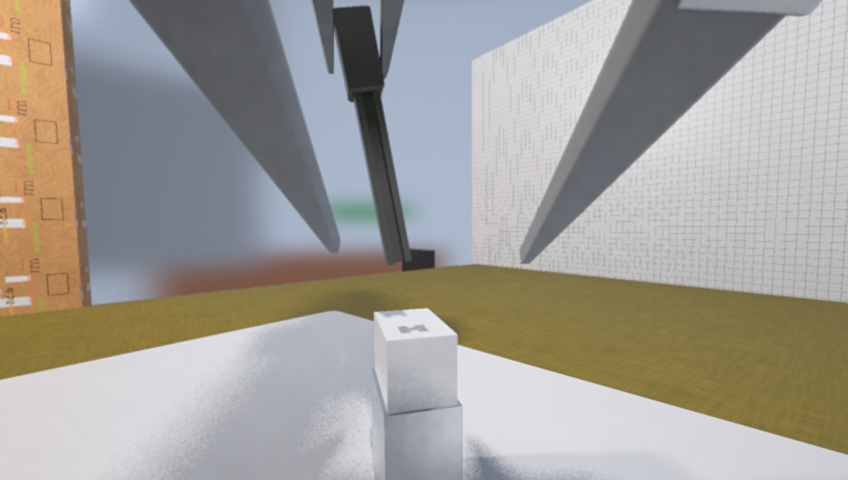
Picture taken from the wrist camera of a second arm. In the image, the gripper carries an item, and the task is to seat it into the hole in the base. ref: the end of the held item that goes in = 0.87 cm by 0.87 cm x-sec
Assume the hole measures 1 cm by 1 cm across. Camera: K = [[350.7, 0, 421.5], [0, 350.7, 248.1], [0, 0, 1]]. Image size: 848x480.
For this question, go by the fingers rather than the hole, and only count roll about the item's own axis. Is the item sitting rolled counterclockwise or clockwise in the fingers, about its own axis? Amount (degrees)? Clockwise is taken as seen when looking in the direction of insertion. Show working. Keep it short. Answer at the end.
Across its tip, its midline runs from [386, 263] to [409, 259]
Square in the fingers, that would run from [386, 264] to [409, 258]
So it's rolled about 2° clockwise
Answer: clockwise, 2 deg
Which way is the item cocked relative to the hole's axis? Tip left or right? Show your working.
Tip at [398, 261]
50 mm back along its center line: [371, 123]
If it were straight, that would be at [396, 123]
The difference has a component of 24.5 px left
At about 2.82 px/mm, that's 24.5 / 2.82 = 8.7 mm
Its back end leans asin(8.7 / 50) = 10° that way, so its tip points right
Answer: right
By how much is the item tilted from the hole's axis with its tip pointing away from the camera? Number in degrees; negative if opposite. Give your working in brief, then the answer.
If it were straight, the item would be seen about 84° from end-on
It's seen about 81° from end-on
Its back end leans 84 - 81 = 3° towards the camera, so its tip points away from the camera
Answer: +3
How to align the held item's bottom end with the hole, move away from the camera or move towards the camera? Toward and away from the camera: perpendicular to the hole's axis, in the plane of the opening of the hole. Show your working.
Tip at [398, 261], hole at [413, 327]
Gap along the axis ≈ 23.9 mm
Pushed straight in, it lands at [399, 325]
Its miss has a component of 3.1 px away from the camera
Scale that way ≈ 0.77 px/mm
Offset = 3.1 / 0.77 = 4.0 mm
Answer: towards
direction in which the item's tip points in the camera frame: [0.18, 0.97, 0.13]
